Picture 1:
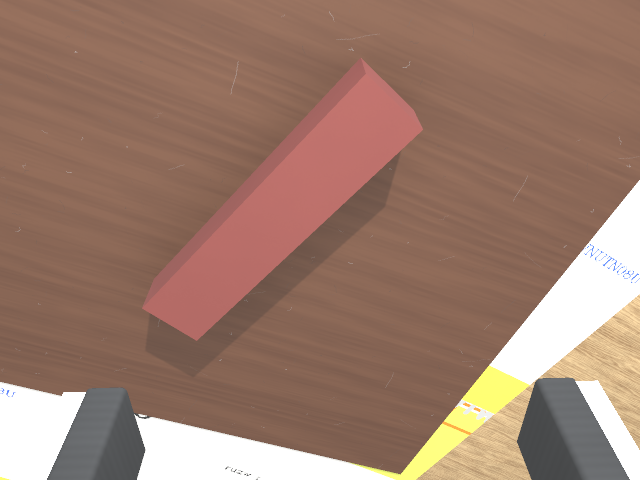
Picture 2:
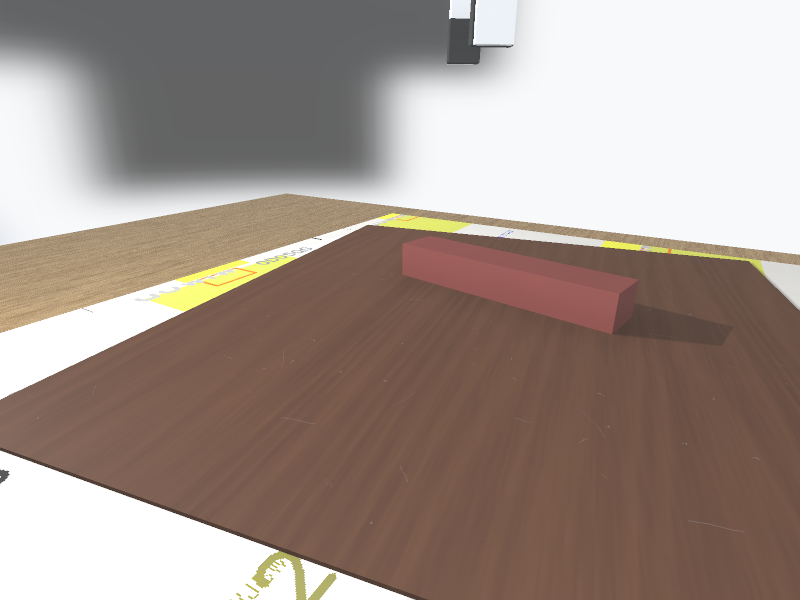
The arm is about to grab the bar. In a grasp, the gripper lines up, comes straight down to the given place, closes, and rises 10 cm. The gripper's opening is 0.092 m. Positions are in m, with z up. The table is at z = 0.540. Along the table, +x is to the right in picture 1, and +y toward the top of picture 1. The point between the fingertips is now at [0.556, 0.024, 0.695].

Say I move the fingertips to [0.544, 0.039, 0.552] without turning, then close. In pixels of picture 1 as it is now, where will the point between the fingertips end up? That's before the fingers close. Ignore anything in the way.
[292, 131]

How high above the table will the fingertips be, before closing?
0.012 m

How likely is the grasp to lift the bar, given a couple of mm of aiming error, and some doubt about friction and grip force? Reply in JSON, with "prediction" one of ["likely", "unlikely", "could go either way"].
{"prediction": "unlikely"}

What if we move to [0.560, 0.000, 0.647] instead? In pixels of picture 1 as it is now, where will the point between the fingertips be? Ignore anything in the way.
[338, 345]

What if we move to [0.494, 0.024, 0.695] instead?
[66, 419]

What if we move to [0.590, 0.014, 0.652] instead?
[432, 324]

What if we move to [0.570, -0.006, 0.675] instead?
[374, 424]
